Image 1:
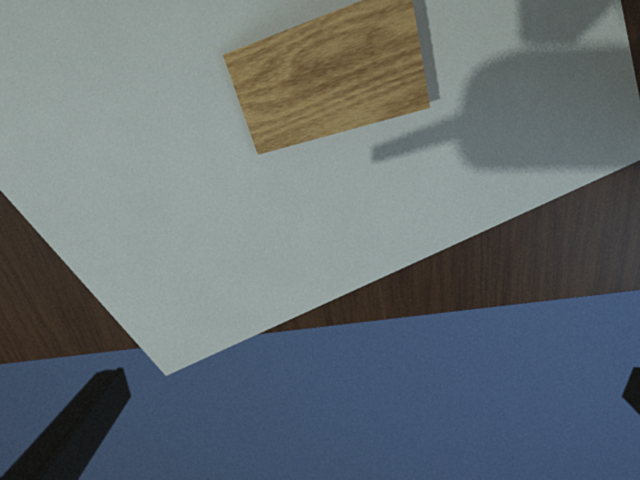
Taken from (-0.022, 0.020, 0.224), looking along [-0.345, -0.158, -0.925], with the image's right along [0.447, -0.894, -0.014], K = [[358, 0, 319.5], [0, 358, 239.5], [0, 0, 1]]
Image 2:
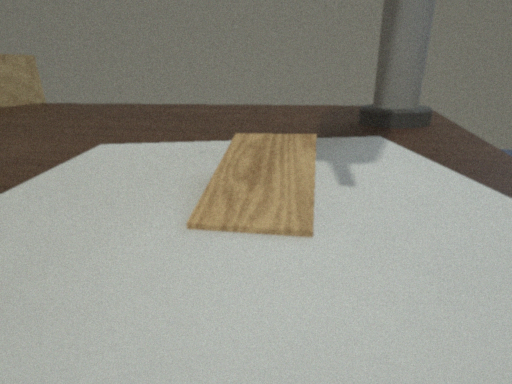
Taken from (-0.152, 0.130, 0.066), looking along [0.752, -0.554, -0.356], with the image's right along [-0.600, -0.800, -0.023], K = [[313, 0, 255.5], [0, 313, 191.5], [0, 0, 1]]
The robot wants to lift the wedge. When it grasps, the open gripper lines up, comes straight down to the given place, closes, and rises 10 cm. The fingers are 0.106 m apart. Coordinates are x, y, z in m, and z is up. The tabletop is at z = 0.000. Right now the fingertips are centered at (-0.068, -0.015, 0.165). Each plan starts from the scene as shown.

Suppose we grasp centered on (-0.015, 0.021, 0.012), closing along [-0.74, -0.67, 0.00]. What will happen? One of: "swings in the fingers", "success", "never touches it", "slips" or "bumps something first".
success

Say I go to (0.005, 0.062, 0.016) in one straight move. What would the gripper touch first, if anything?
The wedge

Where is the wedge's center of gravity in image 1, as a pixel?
(346, 73)

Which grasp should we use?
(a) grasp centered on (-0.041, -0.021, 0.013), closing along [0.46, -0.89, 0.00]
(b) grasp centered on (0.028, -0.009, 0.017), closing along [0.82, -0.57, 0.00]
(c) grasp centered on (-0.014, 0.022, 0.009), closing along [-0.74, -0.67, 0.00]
(c)
